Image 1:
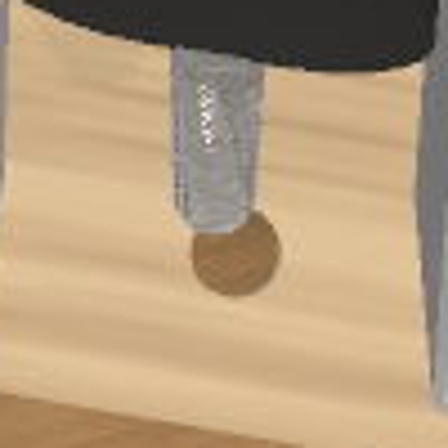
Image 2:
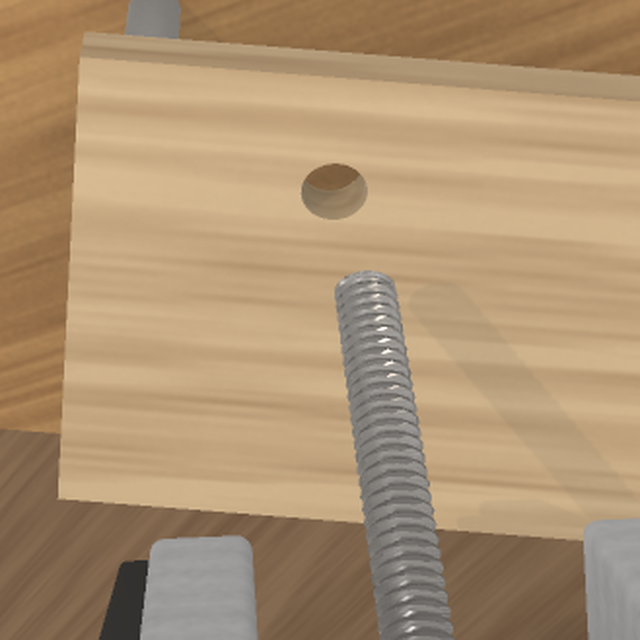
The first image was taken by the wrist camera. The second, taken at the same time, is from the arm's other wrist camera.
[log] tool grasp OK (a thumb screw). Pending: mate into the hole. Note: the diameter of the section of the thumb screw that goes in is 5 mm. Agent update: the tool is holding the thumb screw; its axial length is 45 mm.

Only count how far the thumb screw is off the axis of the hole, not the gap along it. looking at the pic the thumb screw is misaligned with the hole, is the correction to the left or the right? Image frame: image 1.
to the right
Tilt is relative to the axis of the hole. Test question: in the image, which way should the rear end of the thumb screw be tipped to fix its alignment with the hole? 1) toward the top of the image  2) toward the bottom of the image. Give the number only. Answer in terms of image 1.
2
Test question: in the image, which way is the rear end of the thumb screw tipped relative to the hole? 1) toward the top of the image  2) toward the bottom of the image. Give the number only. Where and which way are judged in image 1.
1
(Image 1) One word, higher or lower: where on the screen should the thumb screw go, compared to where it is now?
lower
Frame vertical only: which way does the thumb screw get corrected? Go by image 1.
Toward the bottom
